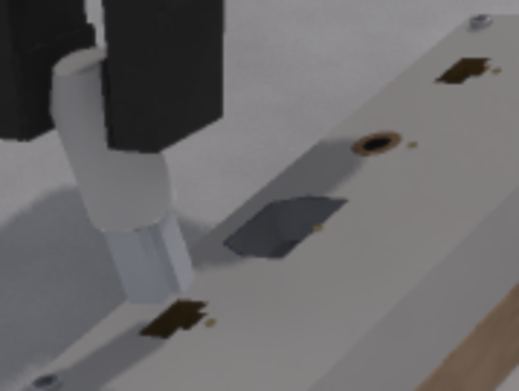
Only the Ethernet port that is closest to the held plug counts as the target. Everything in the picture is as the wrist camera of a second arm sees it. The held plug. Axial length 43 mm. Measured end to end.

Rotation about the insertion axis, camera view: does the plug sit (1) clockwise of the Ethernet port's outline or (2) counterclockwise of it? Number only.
2
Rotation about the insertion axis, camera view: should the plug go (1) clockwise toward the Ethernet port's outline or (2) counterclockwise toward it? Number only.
1
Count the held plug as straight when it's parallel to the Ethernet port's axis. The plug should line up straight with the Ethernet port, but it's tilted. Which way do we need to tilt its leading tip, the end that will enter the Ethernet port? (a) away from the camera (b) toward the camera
b
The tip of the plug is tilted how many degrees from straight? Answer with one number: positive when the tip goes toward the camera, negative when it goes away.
-2.6°
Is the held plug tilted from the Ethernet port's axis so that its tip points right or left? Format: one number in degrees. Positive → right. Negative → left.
1.0
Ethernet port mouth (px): (173, 318)
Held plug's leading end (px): (161, 286)
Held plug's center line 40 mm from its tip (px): (87, 77)
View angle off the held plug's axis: 61.8 deg
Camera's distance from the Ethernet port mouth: 33.3 cm
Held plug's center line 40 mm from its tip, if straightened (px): (90, 72)
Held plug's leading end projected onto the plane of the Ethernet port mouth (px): (172, 318)
